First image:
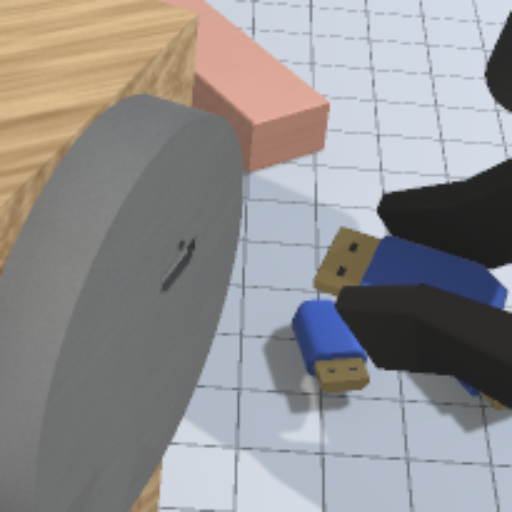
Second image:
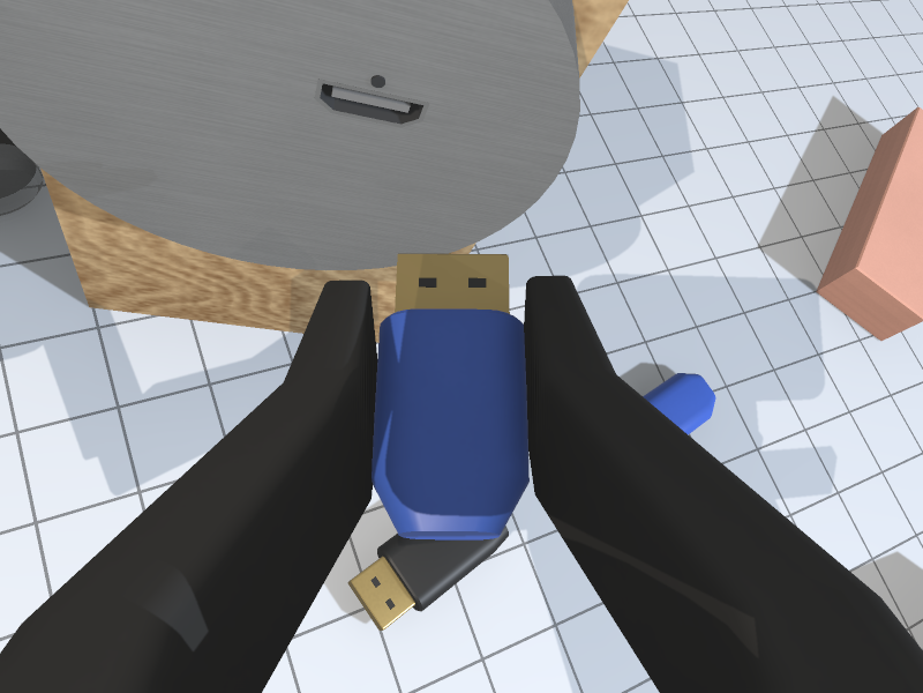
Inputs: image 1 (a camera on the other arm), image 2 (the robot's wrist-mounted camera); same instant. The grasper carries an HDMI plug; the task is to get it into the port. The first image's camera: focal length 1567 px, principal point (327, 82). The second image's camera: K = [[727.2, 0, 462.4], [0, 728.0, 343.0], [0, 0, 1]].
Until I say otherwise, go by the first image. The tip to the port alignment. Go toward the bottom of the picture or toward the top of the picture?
Down

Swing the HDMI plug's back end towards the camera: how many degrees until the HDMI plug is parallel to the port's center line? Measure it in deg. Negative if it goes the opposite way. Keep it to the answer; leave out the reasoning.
0

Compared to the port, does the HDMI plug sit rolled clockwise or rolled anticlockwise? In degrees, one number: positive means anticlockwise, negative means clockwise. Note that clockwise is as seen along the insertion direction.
+17

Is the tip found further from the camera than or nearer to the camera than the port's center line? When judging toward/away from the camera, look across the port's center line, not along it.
Further

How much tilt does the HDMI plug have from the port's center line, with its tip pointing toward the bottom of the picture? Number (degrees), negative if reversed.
0
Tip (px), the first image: (326, 259)
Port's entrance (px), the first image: (178, 266)
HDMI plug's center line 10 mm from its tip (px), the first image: (375, 275)
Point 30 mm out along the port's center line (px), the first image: (324, 315)
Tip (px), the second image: (453, 261)
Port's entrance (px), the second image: (370, 106)
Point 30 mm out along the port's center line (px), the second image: (359, 291)
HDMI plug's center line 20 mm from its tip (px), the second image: (451, 409)
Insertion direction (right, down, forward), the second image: [0.00, -0.92, 0.40]
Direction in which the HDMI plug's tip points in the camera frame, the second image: [0.01, -0.92, 0.40]
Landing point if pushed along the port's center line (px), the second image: (454, 104)
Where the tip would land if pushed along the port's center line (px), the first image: (204, 220)

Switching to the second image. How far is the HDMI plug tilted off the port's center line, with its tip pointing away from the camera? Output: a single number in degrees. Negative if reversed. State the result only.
0

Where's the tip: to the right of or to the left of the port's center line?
Right
